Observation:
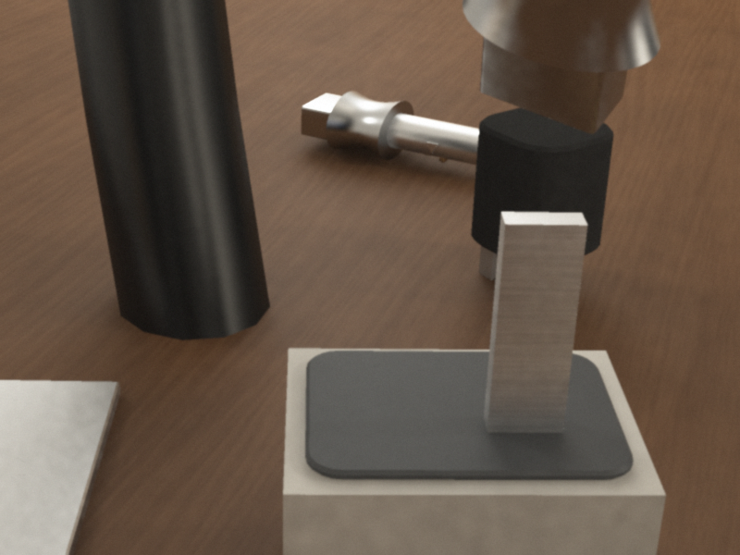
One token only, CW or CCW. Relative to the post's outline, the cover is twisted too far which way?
CW
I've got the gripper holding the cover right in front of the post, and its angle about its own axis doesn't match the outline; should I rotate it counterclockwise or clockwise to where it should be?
Rotate it 34° counterclockwise.
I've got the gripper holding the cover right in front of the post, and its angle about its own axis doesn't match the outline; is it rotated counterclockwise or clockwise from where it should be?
It's rotated 34° clockwise from where it should be.
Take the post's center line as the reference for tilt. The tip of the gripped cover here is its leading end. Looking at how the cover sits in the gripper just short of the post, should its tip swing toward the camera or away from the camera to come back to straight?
Its tip should swing 21° toward the camera.
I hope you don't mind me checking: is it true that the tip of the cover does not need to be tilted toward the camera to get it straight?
No
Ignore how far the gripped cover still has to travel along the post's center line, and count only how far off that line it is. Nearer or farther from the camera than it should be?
nearer
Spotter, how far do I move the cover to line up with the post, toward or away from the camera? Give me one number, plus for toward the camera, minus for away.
-3.4 mm
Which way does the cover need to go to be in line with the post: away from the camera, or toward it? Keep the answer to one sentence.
It needs to go away from the camera.
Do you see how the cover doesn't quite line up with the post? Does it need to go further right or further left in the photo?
It needs to go further right.
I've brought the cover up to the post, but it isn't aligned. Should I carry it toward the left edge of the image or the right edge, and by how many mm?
The right edge, 1.0 mm
